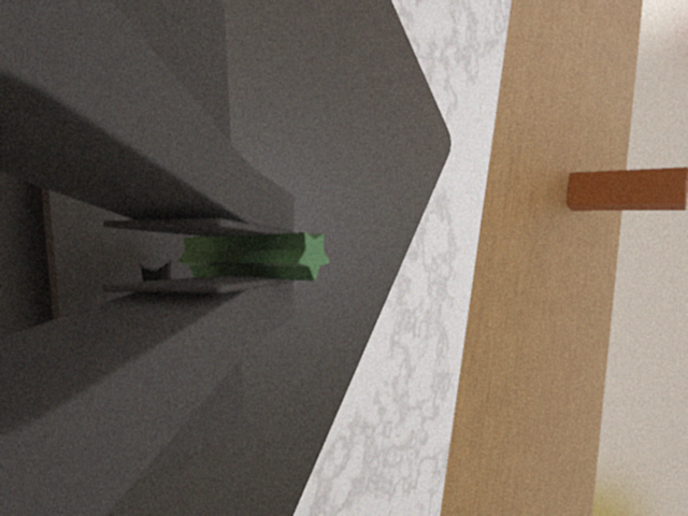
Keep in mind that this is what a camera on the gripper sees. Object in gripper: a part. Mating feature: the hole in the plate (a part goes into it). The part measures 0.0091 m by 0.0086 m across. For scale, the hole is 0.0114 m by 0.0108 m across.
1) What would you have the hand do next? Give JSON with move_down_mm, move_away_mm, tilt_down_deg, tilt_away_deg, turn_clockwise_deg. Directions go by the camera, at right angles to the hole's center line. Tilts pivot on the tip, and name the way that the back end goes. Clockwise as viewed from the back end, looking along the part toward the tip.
{"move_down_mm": 7.6, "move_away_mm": -1.8, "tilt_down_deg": 3, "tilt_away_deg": -3, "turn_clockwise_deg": -6}
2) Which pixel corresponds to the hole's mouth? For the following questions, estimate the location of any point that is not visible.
(157, 285)
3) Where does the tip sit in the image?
(194, 255)
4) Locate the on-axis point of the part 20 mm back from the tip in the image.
(261, 254)
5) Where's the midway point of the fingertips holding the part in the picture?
(253, 256)
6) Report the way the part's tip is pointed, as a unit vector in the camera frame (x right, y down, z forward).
[-0.82, 0.00, 0.57]
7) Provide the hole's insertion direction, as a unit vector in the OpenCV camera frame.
[-0.79, -0.05, 0.61]
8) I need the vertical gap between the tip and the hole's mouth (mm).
9.8
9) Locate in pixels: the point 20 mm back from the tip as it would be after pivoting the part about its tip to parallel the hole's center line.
(257, 260)
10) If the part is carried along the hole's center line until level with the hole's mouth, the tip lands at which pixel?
(168, 253)
